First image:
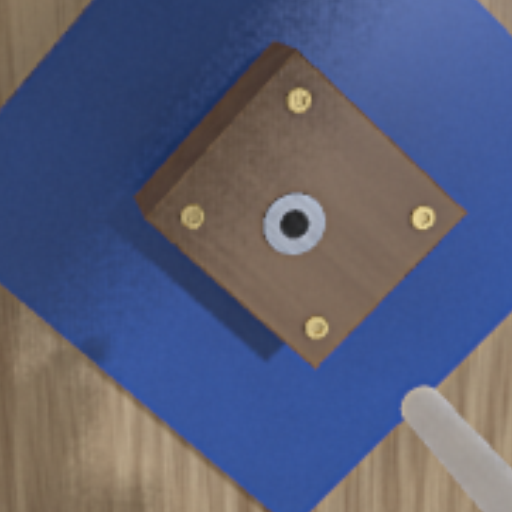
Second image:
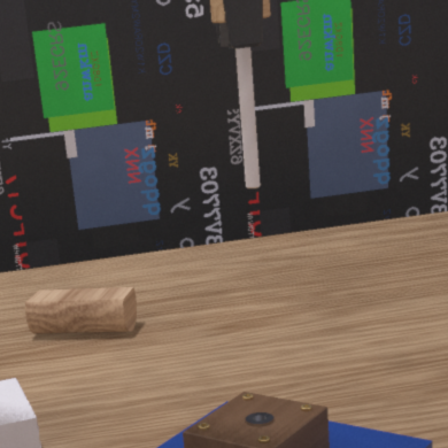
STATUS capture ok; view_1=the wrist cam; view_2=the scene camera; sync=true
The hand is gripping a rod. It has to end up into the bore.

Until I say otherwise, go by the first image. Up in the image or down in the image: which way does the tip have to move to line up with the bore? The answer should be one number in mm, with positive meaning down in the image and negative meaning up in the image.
-3.1
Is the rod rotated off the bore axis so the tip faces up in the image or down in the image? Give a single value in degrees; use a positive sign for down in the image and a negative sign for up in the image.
0.0
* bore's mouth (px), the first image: (294, 224)
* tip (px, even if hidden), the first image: (420, 405)
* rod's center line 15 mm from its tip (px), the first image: (465, 454)
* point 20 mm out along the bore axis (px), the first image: (321, 251)
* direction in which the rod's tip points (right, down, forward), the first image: [-0.02, -0.35, 0.94]
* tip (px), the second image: (253, 187)
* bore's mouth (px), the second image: (259, 418)
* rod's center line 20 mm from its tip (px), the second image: (248, 124)
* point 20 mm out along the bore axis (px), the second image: (255, 365)
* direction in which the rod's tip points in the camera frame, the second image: [0.11, 0.94, 0.32]
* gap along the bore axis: 82.2 mm
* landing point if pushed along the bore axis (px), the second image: (269, 420)
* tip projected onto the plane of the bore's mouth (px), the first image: (275, 243)
